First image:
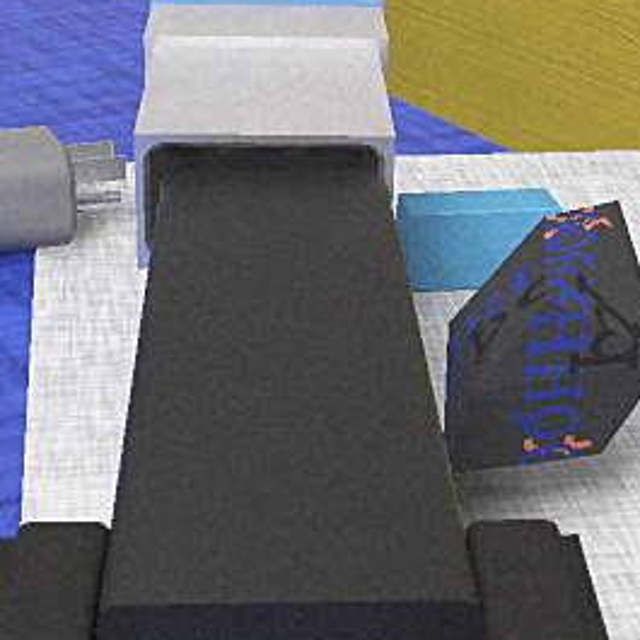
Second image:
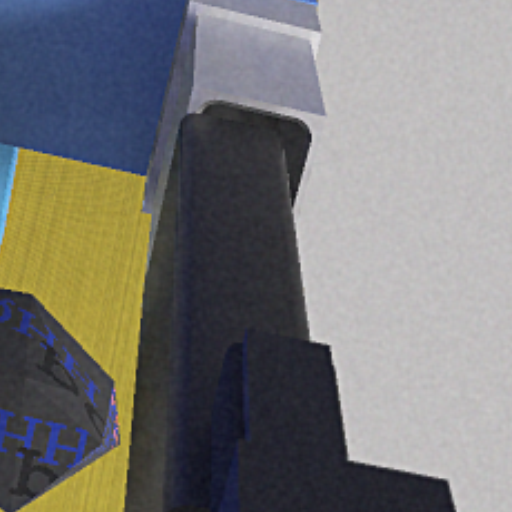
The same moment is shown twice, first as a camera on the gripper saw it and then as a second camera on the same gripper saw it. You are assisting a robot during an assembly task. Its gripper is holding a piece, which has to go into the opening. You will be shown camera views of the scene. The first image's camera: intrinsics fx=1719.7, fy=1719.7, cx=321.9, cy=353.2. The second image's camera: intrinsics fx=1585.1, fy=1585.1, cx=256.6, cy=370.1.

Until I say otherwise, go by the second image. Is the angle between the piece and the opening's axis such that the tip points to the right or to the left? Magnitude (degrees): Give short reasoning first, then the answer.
Tip at (211, 219)
50 mm back along its center line: (212, 339)
If it were straight, that would be at (210, 334)
The difference has a component of 2.3 px to the right
At about 6.61 px/mm, that's 2.3 / 6.61 = 0.3 mm
Its back end leans asin(0.3 / 50) = 0° that way
Final answer: 0 deg
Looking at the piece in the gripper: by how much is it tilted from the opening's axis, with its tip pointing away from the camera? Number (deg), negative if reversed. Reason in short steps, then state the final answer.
Tip at (211, 219)
50 mm back along its center line: (212, 339)
If it were straight, that would be at (210, 334)
The difference has a component of 4.5 px further from the camera
At about 6.01 px/mm, that's 4.5 / 6.01 = 0.7 mm
Its back end leans asin(0.7 / 50) = 1° that way, so its tip points nearer to the camera
Final answer: -1
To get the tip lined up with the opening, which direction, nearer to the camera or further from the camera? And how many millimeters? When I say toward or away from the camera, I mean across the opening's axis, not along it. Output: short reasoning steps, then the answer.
The second image: tip at (211, 219), opening at (231, 214)
The first image: tip at (274, 223), opening at (264, 203)
Let g be the gap along the axis, d the offset away from the second image's camera, and s the offset to the right in the second image
s ≈ -3.6 mm
In the second image it looks 0.9 mm out along the axis: 0.34 g + 0.94 d + 0.02 s = 0.9
In the first image it looks 3.2 mm out along the axis: 0.34 g - 0.23 d - 0.91 s = 3.2
Solving: g = 0.4 mm, d = 0.9 mm
Final answer: 0.9 mm nearer
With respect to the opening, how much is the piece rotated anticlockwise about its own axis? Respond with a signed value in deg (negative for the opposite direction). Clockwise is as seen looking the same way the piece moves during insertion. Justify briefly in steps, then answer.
Across its tip, its midline runs from (161, 208) to (262, 229)
Matched to the opening, that would run from (161, 208) to (261, 230)
So it's rolled about 1° anticlockwise
Final answer: 1
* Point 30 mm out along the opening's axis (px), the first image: (263, 272)
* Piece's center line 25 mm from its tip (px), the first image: (276, 279)
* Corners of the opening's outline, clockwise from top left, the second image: (203, 101), (309, 126), (257, 319), (157, 297)
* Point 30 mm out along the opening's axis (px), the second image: (232, 277)
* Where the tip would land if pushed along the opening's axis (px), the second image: (211, 218)
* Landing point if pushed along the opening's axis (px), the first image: (274, 222)
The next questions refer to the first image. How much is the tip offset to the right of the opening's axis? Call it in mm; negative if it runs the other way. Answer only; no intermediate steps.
1.7
